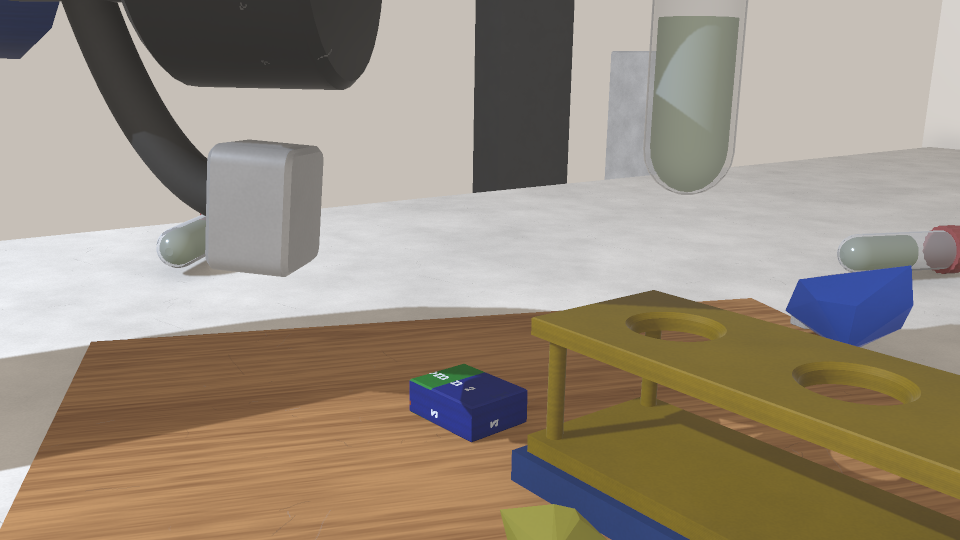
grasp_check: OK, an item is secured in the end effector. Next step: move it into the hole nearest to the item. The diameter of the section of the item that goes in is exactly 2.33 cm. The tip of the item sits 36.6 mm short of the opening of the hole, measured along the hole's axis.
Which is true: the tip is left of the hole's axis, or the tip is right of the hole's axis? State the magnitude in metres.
0.0001 m left
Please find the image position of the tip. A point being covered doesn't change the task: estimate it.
(685, 193)
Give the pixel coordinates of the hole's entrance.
(675, 325)
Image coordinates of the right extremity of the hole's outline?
(721, 329)
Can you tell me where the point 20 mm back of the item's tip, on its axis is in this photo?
(691, 117)
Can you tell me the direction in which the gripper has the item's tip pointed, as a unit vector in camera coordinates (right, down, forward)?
[-0.02, 0.97, 0.24]
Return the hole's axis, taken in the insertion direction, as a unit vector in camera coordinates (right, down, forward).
[-0.02, 0.97, 0.24]
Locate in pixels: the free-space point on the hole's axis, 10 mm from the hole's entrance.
(678, 290)
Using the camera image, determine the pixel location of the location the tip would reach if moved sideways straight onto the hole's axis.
(685, 193)
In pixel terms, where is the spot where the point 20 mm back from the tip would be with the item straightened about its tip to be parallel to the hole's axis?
(691, 117)
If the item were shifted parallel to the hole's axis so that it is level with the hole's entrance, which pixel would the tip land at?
(675, 325)
